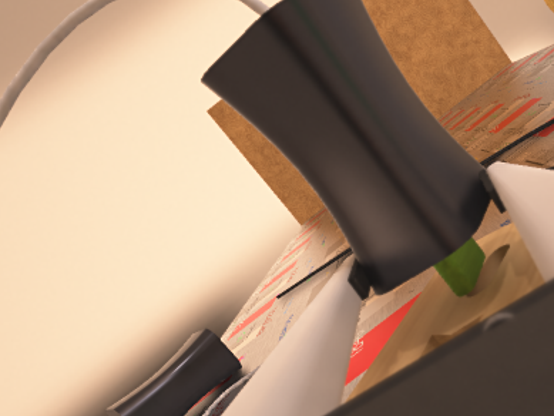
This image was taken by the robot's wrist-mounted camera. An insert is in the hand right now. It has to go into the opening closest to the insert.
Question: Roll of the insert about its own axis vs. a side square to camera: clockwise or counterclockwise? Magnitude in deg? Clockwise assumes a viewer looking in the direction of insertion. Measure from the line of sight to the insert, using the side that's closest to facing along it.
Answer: Clockwise, 26°

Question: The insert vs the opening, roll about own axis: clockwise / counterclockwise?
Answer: Counterclockwise

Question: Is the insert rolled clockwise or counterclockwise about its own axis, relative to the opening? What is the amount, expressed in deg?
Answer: Counterclockwise, 12°

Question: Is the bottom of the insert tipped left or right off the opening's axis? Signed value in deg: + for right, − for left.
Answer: 0

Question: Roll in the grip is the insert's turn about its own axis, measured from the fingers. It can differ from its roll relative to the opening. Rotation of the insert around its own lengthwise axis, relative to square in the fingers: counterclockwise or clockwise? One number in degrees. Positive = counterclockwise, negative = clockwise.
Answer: -17

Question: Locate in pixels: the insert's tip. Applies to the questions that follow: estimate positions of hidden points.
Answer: (472, 275)

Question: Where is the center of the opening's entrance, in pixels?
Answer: (488, 269)

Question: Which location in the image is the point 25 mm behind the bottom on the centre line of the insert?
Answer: (424, 213)

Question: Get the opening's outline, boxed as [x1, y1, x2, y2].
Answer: [466, 244, 509, 296]

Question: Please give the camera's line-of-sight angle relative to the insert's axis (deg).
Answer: 73°

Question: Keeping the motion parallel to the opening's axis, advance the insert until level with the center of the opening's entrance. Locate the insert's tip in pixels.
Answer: (476, 280)

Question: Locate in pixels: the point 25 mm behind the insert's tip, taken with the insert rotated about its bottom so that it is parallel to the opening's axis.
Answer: (424, 213)
